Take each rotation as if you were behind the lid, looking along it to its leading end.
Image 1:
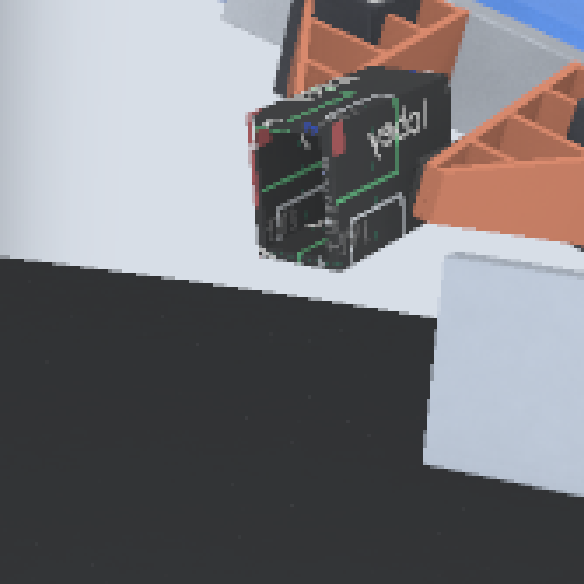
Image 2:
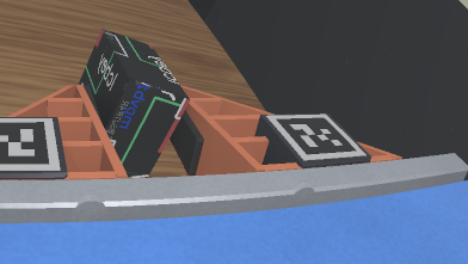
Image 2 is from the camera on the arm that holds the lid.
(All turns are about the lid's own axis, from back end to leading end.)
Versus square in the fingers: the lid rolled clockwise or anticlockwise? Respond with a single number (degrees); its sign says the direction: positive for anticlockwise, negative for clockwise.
-18
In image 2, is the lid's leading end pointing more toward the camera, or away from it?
Away
